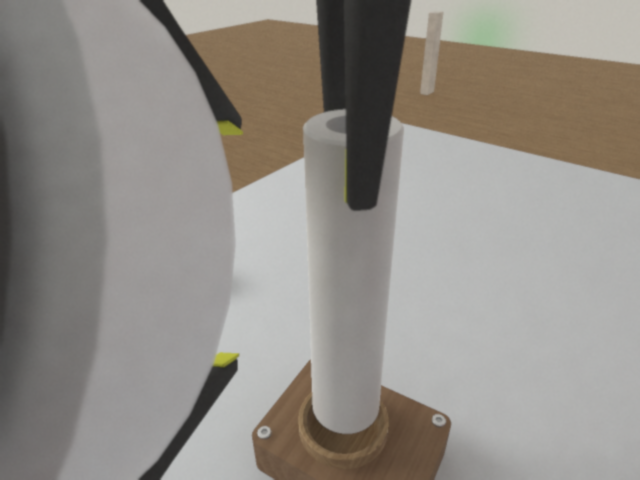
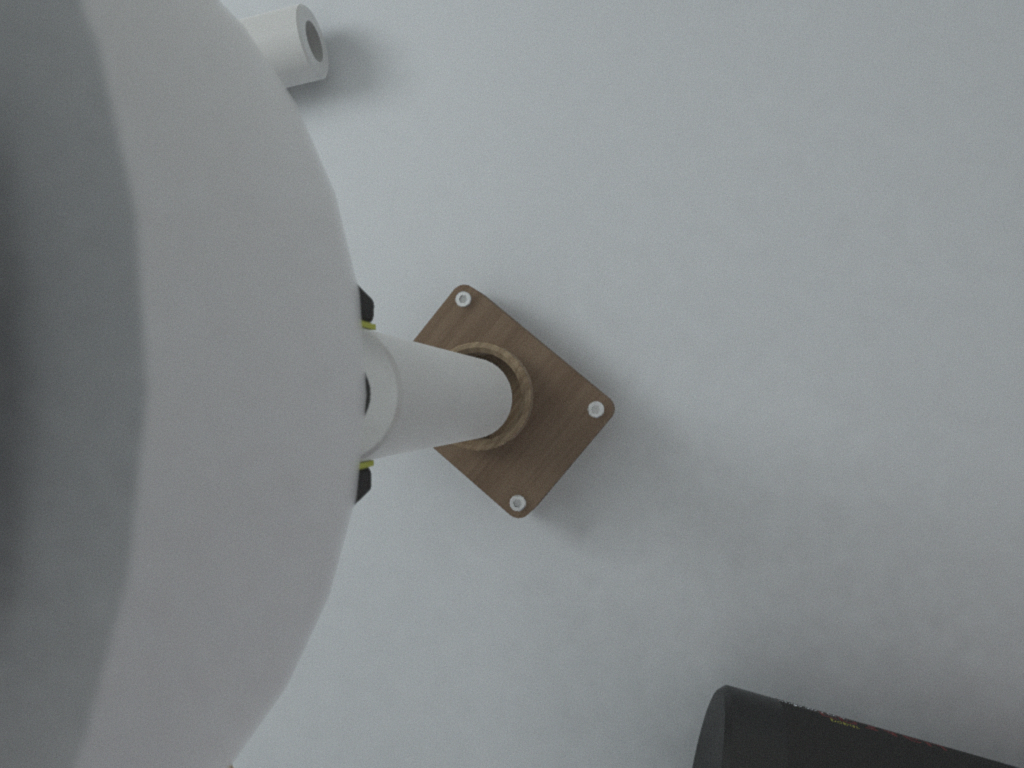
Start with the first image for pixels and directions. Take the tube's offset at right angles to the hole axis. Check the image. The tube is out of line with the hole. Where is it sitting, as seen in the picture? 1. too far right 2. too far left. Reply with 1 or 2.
1
